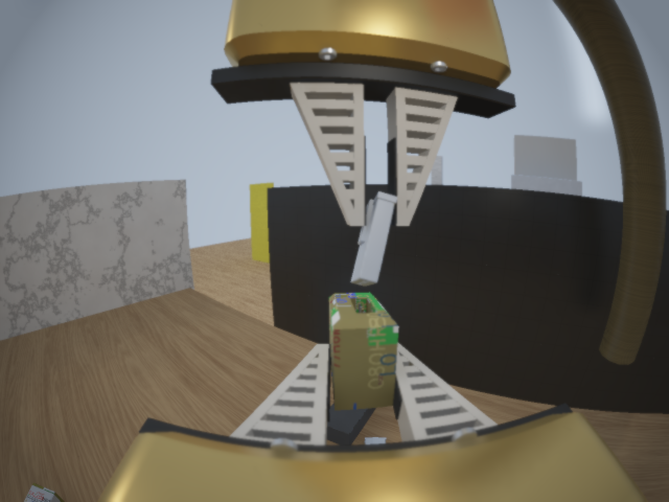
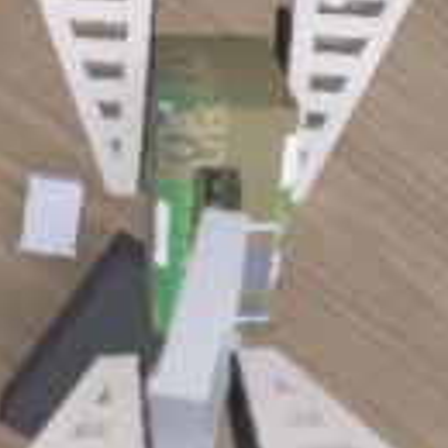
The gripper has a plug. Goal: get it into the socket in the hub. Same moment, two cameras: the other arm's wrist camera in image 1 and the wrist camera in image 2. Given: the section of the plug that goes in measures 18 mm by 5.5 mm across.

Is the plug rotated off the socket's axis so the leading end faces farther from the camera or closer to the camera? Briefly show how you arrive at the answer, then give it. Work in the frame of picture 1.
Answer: If it were straight, the plug would be seen about 79° from end-on
It's seen about 96° from end-on
Its back end leans 96 - 79 = 17° farther from the camera, so its leading end points closer to the camera
So: closer
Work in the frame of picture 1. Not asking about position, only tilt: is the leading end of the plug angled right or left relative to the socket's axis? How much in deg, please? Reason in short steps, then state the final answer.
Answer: Leading end at (362, 282)
20 mm back along its center line: (376, 223)
If it were straight, that would be at (362, 218)
The difference has a component of 14.6 px right
At about 3.13 px/mm, that's 14.6 / 3.13 = 4.7 mm
Its back end leans asin(4.7 / 20) = 14° that way, so its leading end points left
So: left, 14 degrees
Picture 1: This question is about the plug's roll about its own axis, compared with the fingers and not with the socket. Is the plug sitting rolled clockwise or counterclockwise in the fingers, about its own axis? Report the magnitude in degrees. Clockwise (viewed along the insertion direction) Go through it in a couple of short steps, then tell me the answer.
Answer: Across its leading end, its midline runs from (354, 280) to (370, 285)
Square in the fingers, that would run from (354, 280) to (370, 285)
So it's rolled about 0°
So: 0 degrees
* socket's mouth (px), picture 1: (362, 304)
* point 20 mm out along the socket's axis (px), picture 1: (362, 241)
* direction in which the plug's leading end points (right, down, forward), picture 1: [-0.25, 0.95, -0.19]
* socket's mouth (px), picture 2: (214, 231)
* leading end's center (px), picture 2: (221, 260)
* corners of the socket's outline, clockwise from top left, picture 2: (194, 167), (244, 167), (233, 289), (186, 290)
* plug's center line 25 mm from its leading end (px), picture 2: (177, 431)
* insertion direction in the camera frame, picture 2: [-0.01, -0.38, 0.93]
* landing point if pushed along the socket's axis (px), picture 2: (215, 230)
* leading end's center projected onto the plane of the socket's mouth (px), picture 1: (362, 304)
